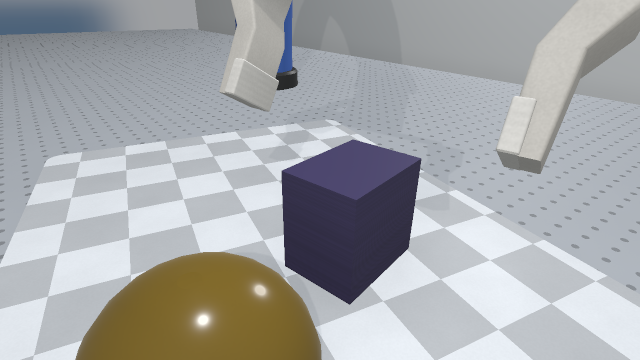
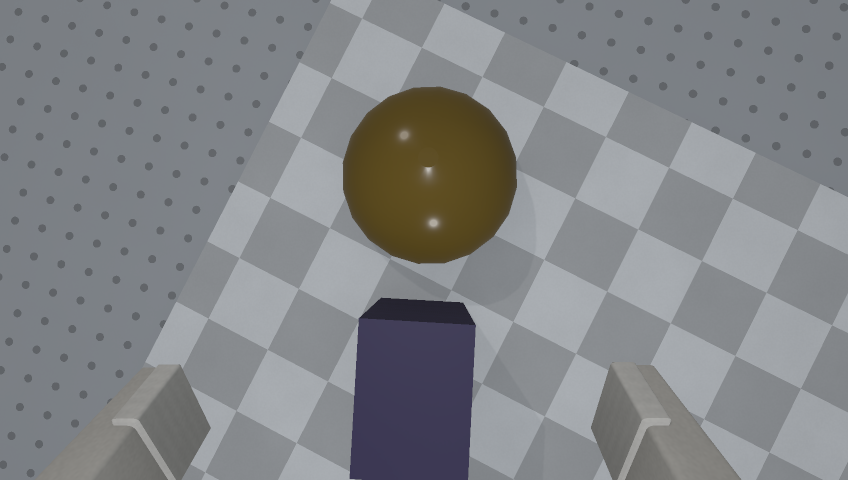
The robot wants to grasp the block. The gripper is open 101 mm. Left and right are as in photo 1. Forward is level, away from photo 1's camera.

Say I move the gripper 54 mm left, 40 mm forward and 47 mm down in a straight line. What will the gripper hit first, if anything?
The block
